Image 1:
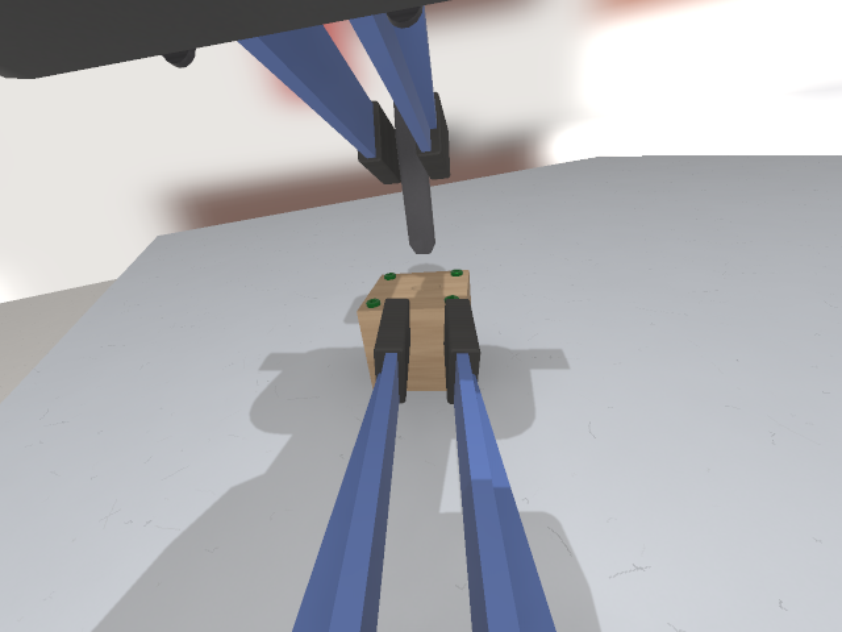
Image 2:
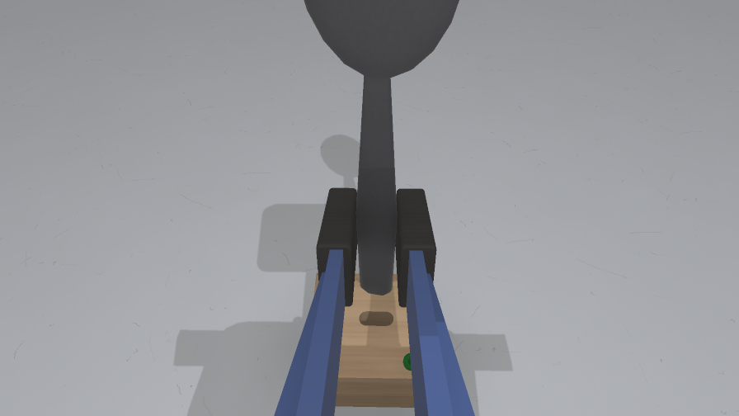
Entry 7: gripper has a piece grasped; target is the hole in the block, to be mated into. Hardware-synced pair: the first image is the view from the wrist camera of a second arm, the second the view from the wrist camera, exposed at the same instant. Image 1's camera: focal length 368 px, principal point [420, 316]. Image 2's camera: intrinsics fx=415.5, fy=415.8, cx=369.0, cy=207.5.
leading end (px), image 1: [423, 253]
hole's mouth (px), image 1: [426, 287]
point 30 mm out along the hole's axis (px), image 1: [418, 217]
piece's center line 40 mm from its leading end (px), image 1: [411, 150]
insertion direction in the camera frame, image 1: [0.11, 0.89, 0.44]
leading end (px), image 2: [376, 291]
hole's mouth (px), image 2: [376, 318]
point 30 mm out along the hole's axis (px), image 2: [376, 279]
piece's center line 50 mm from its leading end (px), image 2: [376, 201]
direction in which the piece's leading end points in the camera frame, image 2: [0.01, 0.63, 0.77]
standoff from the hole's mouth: 14.0 mm
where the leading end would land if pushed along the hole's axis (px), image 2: [375, 308]
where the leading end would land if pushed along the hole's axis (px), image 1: [426, 283]

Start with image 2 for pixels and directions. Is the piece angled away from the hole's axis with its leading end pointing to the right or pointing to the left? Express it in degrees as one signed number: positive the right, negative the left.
0

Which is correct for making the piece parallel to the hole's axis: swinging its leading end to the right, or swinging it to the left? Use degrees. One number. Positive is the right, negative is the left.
0

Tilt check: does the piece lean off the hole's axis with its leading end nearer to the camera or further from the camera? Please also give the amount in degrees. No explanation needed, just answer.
0°

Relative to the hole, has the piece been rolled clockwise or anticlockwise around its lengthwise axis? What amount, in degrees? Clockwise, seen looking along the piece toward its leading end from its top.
clockwise, 10°

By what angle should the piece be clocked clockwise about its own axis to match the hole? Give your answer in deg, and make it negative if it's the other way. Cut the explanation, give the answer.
-10

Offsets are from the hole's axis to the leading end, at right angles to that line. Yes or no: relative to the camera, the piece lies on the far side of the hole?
Yes

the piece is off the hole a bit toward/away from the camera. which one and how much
away, 4.0 mm

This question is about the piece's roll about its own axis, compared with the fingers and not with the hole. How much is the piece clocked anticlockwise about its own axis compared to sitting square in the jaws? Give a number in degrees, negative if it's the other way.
-10
